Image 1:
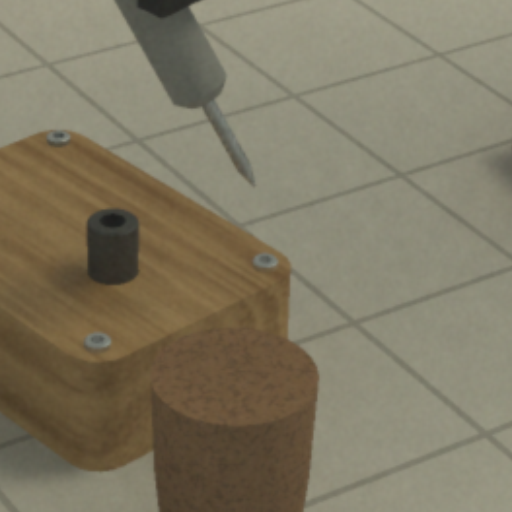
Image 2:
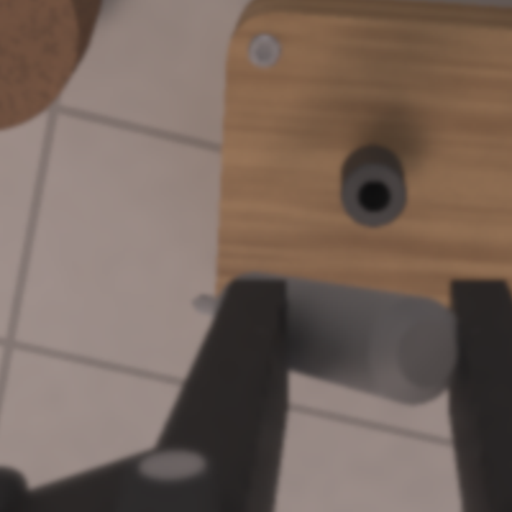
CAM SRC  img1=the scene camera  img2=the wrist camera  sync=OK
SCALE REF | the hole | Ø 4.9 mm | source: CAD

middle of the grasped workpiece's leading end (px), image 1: [254, 186]
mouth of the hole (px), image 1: [112, 220]
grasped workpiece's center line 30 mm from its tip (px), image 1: [174, 44]
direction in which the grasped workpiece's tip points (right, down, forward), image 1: [0.46, 0.83, 0.31]
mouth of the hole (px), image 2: [374, 196]
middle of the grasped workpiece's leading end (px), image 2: [192, 301]
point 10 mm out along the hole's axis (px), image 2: [376, 216]
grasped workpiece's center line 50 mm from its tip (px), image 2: [366, 340]
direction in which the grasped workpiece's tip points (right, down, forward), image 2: [-0.47, -0.06, 0.88]
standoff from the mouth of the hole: 13.4 mm
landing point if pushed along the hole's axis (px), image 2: [201, 269]
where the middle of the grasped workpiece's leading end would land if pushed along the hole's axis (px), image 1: [252, 249]

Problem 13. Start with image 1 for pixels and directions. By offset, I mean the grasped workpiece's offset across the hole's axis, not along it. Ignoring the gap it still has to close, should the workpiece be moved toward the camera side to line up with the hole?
No

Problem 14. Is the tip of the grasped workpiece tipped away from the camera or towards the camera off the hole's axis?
towards

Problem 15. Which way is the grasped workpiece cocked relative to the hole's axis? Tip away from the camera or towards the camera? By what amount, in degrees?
towards, 9.7°

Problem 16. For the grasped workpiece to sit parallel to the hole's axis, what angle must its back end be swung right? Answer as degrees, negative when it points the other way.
29.0

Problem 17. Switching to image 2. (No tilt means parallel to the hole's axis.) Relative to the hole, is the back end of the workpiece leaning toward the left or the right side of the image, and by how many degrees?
Toward the right side, 25.0 degrees

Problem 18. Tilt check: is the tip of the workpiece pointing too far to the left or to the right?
left

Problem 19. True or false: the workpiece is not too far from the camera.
False

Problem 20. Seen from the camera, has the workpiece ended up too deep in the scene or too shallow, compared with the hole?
Too deep

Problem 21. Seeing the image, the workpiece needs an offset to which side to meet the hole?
The right

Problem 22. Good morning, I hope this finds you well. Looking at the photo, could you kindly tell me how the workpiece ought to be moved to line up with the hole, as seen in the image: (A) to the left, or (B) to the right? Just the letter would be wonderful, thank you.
B
